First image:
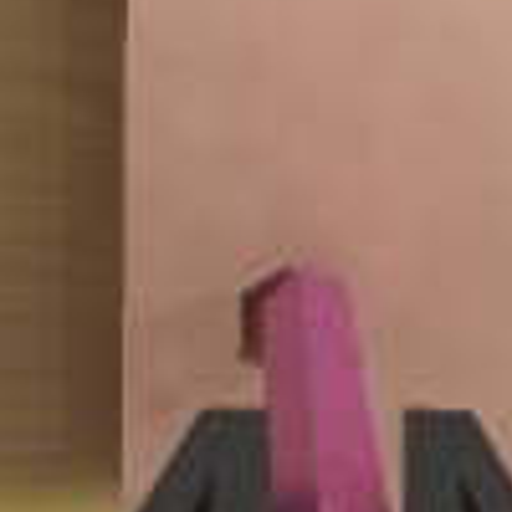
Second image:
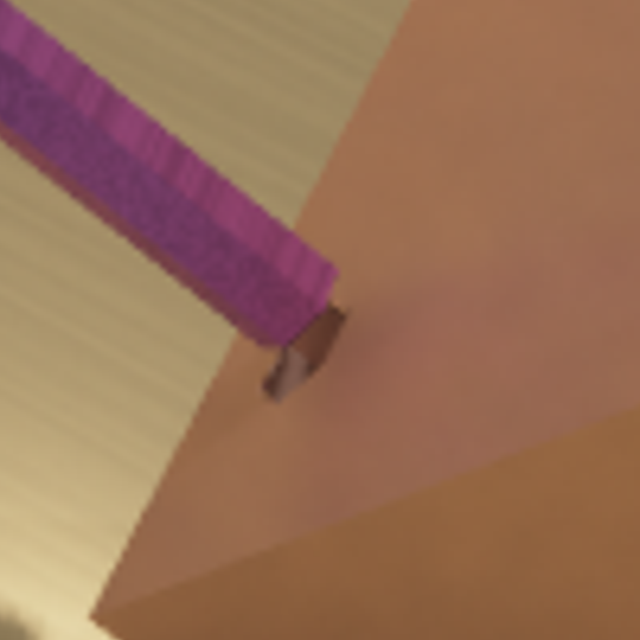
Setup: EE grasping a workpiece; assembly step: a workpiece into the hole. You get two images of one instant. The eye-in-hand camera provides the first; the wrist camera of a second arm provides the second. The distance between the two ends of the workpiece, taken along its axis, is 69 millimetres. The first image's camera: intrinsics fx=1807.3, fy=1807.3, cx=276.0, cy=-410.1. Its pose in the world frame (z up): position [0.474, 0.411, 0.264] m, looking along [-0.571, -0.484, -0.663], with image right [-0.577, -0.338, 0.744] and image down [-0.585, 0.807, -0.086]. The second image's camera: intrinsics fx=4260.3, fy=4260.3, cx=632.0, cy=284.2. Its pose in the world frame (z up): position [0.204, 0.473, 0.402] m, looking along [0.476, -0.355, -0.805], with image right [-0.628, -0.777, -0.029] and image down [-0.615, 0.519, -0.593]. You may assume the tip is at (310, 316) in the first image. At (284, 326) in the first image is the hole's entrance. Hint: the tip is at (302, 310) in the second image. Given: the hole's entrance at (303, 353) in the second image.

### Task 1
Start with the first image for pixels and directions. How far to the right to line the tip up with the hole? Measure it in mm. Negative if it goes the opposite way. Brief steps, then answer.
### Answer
Tip at (310, 316), hole at (284, 326)
Gap along the axis ≈ 2.3 mm
Pushed straight in, it lands at (309, 308)
Its miss has a component of 24.8 px to the right
Scale that way ≈ 12.36 px/mm
Offset = 24.8 / 12.36 = 2.0 mm
Answer: -2.0

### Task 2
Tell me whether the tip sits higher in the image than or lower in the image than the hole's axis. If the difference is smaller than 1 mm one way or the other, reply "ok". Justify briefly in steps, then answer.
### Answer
Tip at (310, 316), hole at (284, 326)
Gap along the axis ≈ 2.3 mm
Pushed straight in, it lands at (309, 308)
Its miss has a component of 17.4 px toward the top of the picture
Scale that way ≈ 12.89 px/mm
Offset = 17.4 / 12.89 = 1.3 mm
Answer: higher

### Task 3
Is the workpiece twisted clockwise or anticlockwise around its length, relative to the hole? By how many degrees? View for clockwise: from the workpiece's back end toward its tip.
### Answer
anticlockwise, 13 degrees

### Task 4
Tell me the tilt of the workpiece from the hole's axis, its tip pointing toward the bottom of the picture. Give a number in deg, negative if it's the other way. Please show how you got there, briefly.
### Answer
Tip at (310, 316)
30 mm back along its center line: (323, 445)
If it were straight, that would be at (323, 445)
The difference has a component of 0.0 px toward the bottom of the picture
At about 16.64 px/mm, that's 0.0 / 16.64 = 0.0 mm
Its back end leans asin(0.0 / 30) = 0° that way
Answer: 0

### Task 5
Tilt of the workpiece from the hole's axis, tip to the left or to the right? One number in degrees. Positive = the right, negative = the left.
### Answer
0
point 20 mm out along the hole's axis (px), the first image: (288, 405)
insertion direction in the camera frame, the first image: [-0.01, 0.13, 0.99]
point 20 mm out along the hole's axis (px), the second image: (84, 177)
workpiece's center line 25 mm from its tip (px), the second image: (25, 87)
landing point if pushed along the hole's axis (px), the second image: (327, 331)
